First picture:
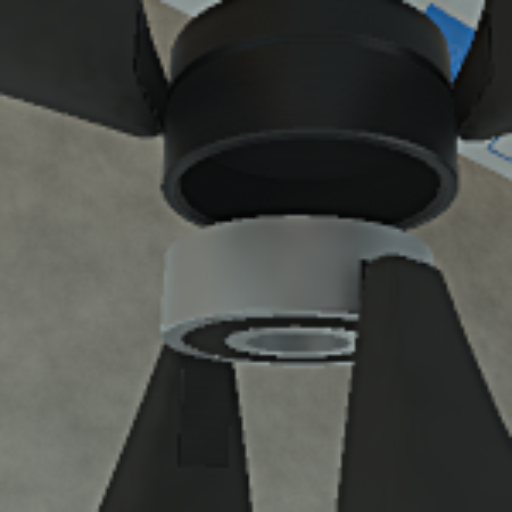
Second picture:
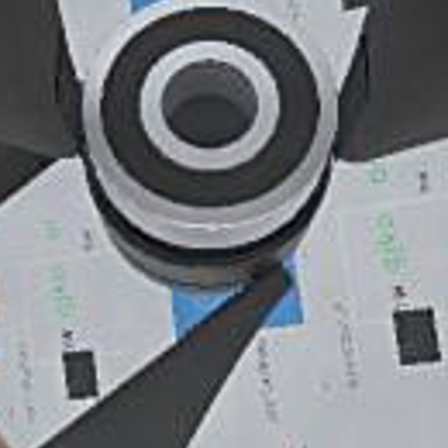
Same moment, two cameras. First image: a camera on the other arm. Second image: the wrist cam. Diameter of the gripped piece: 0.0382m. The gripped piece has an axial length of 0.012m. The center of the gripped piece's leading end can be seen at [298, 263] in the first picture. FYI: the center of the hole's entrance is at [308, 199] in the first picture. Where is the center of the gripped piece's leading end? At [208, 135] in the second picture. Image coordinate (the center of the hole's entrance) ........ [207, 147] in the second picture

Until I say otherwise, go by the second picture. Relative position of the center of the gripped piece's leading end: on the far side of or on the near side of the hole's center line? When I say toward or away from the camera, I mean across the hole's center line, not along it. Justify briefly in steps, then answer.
The second picture: leading end at [208, 135], hole at [207, 147]
The first picture: leading end at [298, 263], hole at [308, 199]
Let g be the gap along the axis, d the offset away from the second picture's camera, and s the offset to the right in the second picture
s ≈ 0.0 mm
In the second picture it looks 2.0 mm out along the axis: 0.38 g + 0.93 d = 2.0
In the first picture it looks 9.2 mm out along the axis: 0.93 g + 0.26 d + 0.28 s = 9.2
Solving: g = 10.5 mm, d = -2.1 mm
So: near side
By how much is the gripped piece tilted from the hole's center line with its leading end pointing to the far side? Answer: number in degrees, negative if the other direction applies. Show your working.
Leading end at [208, 135]
10 mm back along its center line: [209, 108]
If it were straight, that would be at [209, 108]
The difference has a component of 0.0 px to the near side
At about 6.14 px/mm, that's 0.0 / 6.14 = 0.0 mm
Its back end leans asin(0.0 / 10) = 0° that way
So: 0
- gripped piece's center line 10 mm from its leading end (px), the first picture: [298, 330]
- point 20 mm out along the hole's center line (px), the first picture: [309, 329]
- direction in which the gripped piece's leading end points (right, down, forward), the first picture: [0.01, -0.94, 0.33]
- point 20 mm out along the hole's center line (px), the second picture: [209, 97]
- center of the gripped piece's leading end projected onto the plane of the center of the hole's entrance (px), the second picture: [207, 158]
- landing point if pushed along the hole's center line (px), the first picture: [298, 195]
